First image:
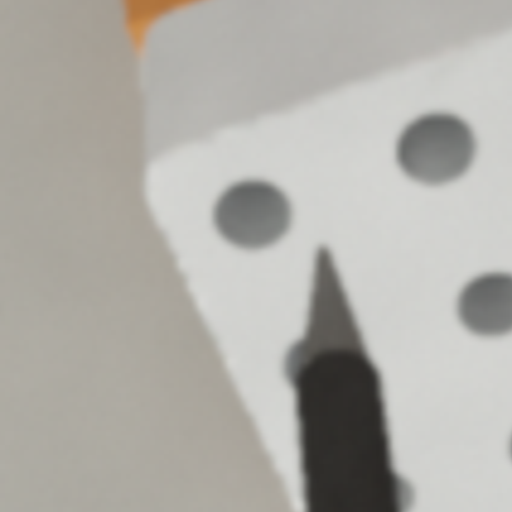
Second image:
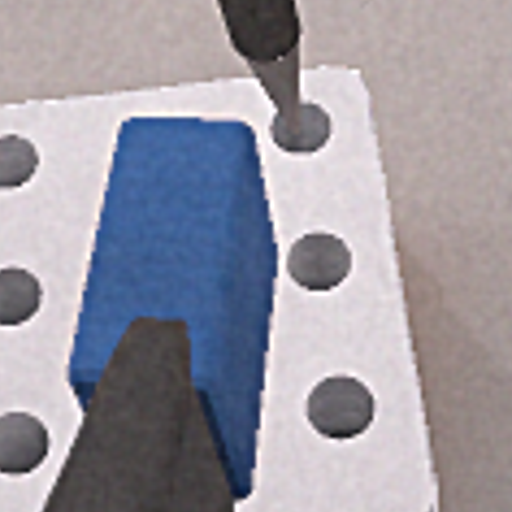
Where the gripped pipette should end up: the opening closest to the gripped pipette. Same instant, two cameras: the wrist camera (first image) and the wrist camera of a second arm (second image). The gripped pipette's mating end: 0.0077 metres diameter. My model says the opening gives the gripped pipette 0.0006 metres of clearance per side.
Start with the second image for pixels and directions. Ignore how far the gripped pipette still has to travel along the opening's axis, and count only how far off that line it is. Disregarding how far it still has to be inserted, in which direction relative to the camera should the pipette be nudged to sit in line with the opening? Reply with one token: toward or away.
away

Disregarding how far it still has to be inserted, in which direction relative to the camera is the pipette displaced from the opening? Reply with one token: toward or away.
toward

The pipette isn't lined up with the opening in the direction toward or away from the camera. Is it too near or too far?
Too near

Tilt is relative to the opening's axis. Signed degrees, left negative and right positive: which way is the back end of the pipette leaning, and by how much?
-5°

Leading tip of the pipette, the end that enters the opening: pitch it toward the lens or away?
Away

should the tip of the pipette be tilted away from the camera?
yes
